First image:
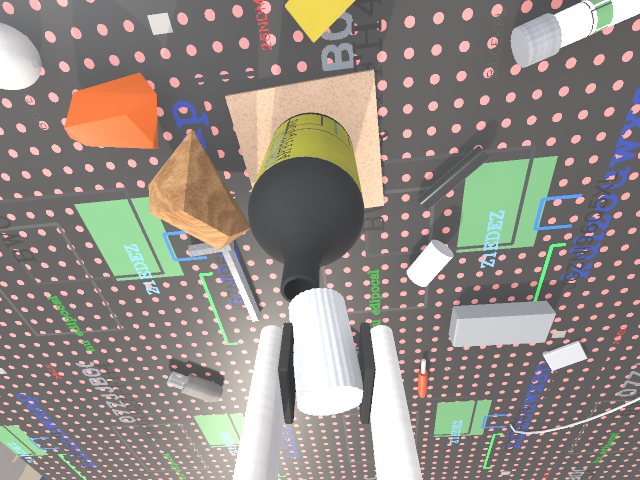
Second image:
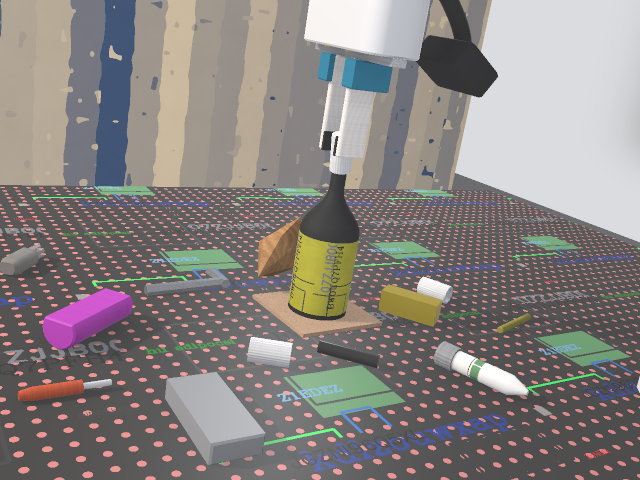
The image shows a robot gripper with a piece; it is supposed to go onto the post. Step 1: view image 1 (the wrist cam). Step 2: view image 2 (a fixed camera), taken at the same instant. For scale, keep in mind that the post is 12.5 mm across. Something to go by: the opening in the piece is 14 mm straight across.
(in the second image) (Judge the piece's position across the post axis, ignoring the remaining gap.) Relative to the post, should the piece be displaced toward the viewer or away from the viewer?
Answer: Away from the viewer

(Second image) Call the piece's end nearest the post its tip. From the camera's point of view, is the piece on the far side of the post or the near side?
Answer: The near side

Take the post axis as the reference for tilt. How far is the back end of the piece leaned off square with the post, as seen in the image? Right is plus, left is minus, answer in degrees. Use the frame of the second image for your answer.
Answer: -4.5°

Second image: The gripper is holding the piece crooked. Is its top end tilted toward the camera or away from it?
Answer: toward
